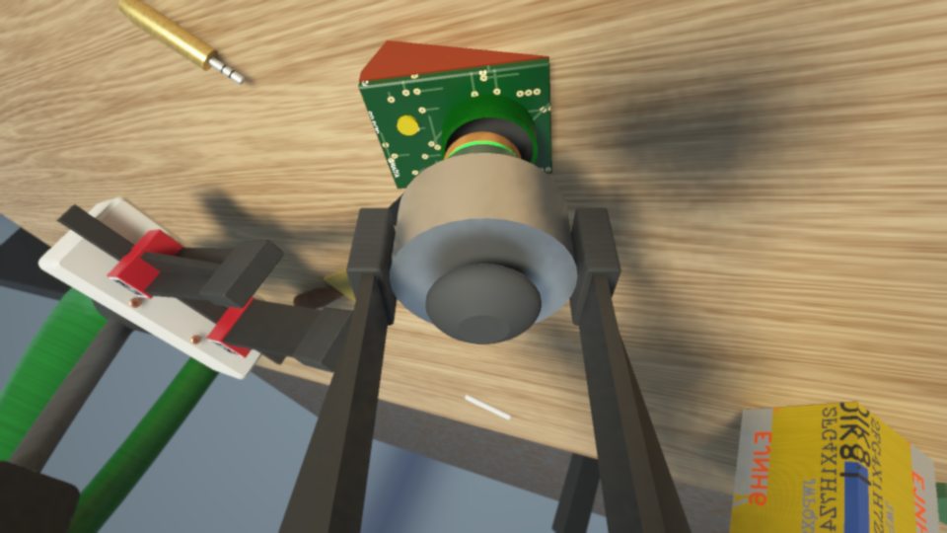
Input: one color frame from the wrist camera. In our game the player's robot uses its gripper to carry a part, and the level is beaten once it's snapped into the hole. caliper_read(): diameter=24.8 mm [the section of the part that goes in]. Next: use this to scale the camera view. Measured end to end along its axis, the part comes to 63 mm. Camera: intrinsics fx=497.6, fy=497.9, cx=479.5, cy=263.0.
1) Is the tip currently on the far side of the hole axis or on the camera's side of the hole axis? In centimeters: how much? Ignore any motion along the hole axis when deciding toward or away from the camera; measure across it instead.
far side, 0.2 cm
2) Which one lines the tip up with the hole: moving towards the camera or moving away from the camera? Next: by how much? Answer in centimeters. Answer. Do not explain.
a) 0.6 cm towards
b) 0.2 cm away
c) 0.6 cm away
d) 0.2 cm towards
d
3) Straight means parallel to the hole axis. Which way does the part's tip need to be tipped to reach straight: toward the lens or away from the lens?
Toward the lens, by 4°.
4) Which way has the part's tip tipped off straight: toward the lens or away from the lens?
Away from the lens, by 4°.
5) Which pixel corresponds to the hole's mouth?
(488, 153)
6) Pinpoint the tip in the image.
(482, 162)
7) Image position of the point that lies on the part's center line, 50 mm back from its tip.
(483, 287)
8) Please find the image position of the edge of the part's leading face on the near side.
(481, 131)
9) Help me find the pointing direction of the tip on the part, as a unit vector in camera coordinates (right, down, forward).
[0.00, -0.77, 0.64]
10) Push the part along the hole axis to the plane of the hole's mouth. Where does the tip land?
(482, 159)
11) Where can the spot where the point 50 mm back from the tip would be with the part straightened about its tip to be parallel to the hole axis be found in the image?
(484, 294)
